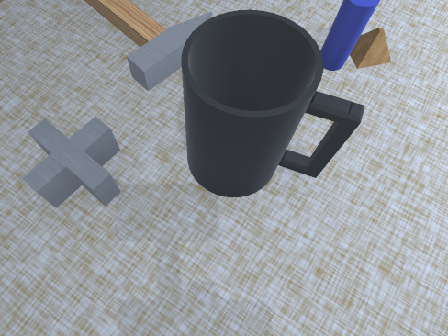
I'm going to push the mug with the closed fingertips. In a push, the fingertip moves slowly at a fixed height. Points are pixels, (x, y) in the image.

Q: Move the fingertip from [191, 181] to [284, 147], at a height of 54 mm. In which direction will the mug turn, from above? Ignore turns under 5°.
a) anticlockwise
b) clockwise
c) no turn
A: a
